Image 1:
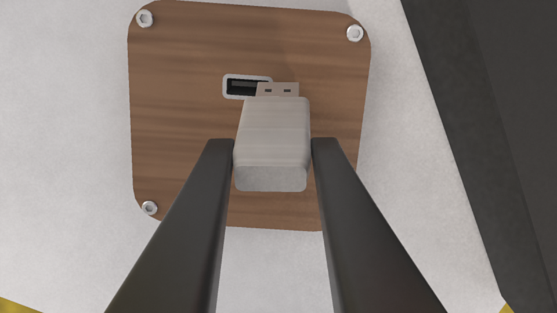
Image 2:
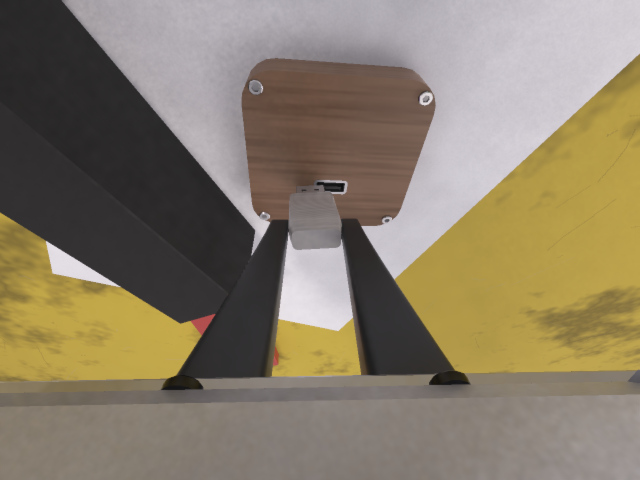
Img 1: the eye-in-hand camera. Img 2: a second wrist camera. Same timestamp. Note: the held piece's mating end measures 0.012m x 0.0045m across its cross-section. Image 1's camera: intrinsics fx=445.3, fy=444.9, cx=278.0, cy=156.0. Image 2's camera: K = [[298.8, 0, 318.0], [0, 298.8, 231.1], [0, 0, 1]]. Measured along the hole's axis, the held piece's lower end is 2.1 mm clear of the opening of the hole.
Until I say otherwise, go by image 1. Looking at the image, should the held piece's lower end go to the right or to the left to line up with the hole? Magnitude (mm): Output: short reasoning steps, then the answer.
Tip at (278, 88), hole at (247, 87)
Gap along the axis ≈ 2.1 mm
Pushed straight in, it lands at (278, 87)
Its miss has a component of 31.1 px to the right
Scale that way ≈ 3.37 px/mm
Offset = 31.1 / 3.37 = 9.2 mm
=> 9.2 mm left
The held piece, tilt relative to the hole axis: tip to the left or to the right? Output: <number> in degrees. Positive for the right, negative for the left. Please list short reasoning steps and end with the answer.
Tip at (278, 88)
30 mm back along its center line: (273, 145)
If it were straight, that would be at (278, 111)
The difference has a component of 5.1 px to the left
At about 4.3 px/mm, that's 5.1 / 4.3 = 1.2 mm
Its tail end leans asin(1.2 / 30) = 2° that way, so its tip points to the right
=> 2
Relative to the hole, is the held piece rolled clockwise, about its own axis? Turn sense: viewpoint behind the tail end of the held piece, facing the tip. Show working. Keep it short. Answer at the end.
Across its tip, its midline runs from (258, 88) to (299, 88)
Matched to the hole, that would run from (258, 87) to (299, 90)
So it's rolled about 4° anticlockwise
=> No
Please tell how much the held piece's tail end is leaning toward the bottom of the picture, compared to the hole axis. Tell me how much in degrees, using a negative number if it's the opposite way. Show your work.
Tip at (278, 88)
30 mm back along its center line: (273, 145)
If it were straight, that would be at (278, 111)
The difference has a component of 35.2 px toward the bottom of the picture
At about 4.16 px/mm, that's 35.2 / 4.16 = 8.5 mm
Its tail end leans asin(8.5 / 30) = 16° that way, so its tip points toward the top of the picture
=> 16
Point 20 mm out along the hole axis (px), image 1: (242, 100)
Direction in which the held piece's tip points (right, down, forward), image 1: [0.04, -0.57, 0.82]
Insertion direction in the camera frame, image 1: [0.00, -0.31, 0.95]
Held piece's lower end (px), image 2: (309, 190)
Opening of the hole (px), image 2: (330, 187)
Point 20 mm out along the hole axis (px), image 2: (333, 217)
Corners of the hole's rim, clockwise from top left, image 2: (316, 181), (345, 183), (343, 192), (316, 191)
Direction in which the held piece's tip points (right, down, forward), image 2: [-0.08, -0.48, 0.88]
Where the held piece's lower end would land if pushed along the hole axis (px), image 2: (309, 187)
